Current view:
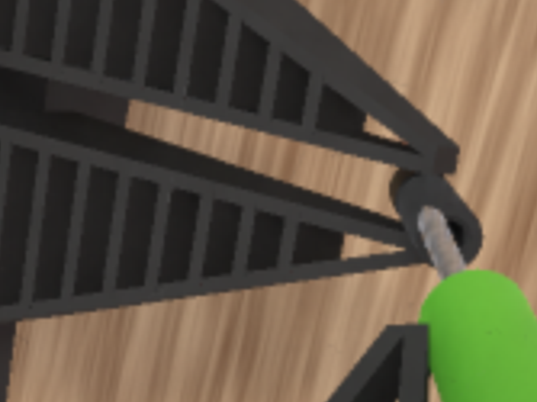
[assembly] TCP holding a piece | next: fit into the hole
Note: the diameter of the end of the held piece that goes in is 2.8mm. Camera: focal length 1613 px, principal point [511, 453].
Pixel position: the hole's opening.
[449, 238]
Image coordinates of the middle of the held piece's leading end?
[425, 208]
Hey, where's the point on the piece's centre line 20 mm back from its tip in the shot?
[452, 272]
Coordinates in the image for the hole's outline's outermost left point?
[432, 238]
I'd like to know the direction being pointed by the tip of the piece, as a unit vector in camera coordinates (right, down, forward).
[-0.18, -0.44, 0.88]
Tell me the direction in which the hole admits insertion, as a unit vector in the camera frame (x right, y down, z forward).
[-0.16, -0.31, 0.94]
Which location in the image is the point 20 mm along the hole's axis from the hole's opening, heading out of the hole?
[473, 275]
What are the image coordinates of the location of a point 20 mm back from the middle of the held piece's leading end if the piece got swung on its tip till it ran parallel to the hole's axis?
[447, 242]
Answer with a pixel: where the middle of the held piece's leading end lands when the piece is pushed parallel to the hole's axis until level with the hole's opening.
[424, 207]
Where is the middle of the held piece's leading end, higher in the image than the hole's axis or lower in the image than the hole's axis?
higher
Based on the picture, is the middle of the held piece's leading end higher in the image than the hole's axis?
yes
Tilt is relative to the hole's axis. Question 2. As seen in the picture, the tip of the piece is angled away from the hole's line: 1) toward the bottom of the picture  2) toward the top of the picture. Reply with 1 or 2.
2
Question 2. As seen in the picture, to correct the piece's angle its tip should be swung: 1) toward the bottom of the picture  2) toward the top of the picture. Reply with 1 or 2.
1
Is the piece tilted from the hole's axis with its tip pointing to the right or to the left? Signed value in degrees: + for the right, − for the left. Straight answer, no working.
-2
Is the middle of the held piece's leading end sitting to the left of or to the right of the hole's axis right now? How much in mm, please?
2.7 mm left
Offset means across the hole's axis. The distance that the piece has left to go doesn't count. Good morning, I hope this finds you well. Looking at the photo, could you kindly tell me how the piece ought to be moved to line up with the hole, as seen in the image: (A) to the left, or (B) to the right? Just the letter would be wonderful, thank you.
B
